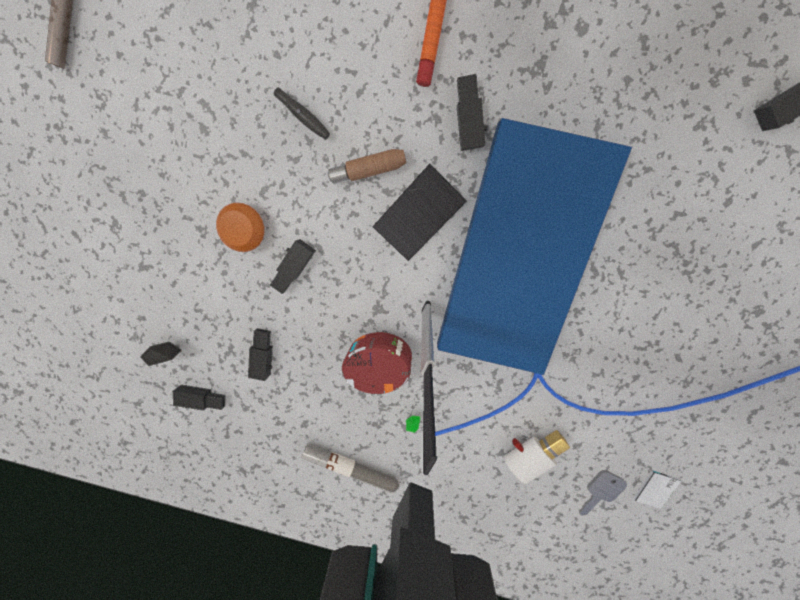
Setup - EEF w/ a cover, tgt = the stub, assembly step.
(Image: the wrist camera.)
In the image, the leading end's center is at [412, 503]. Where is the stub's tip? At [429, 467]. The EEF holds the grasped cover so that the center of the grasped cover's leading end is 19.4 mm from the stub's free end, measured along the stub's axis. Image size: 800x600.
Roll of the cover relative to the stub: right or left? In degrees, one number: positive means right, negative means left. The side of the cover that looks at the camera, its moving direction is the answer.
-2

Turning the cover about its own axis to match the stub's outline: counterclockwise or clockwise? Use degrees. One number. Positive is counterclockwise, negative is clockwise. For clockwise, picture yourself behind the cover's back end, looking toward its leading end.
-2

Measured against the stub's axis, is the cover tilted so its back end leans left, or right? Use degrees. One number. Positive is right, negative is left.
1

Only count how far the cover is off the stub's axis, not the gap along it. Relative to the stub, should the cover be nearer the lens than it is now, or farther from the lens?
Farther

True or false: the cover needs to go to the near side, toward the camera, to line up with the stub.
False
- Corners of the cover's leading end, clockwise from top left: [410, 480], [433, 489], [414, 525], [391, 517]
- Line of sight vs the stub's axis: 43°
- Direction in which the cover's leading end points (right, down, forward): [0.06, -0.22, 0.97]
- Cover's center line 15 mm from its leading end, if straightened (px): [409, 569]
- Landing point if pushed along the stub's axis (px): [414, 446]
